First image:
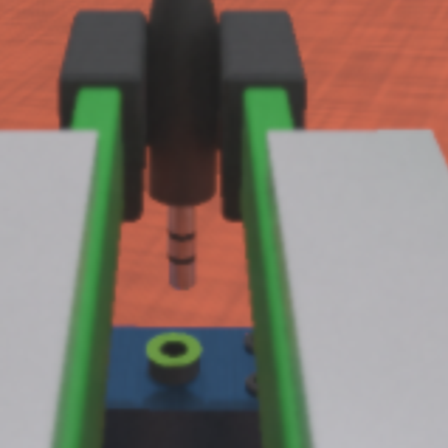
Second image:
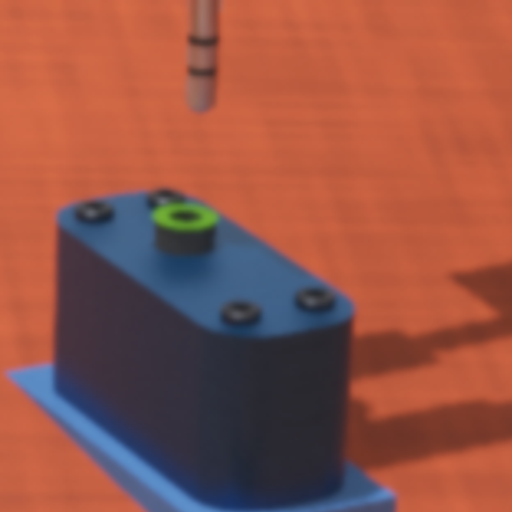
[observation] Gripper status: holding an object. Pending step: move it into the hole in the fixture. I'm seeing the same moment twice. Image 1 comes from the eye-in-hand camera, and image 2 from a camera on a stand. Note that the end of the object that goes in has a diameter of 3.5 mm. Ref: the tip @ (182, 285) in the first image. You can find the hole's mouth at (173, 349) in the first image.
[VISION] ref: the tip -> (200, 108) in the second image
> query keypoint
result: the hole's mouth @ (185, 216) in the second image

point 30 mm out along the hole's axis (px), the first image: (172, 152)
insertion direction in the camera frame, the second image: [-0.02, 0.86, 0.51]
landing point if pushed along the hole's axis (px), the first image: (182, 358)
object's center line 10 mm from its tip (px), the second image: (204, 21)
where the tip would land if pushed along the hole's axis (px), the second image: (196, 210)
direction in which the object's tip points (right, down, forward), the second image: [-0.02, 0.86, 0.51]
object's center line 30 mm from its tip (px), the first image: (182, 70)
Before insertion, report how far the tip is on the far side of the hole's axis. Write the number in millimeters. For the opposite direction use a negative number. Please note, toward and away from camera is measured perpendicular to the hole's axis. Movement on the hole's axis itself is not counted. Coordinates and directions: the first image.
-2
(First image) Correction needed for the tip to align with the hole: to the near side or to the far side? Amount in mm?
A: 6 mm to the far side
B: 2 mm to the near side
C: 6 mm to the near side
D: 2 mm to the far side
D
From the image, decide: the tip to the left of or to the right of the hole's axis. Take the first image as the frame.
right
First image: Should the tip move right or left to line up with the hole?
left
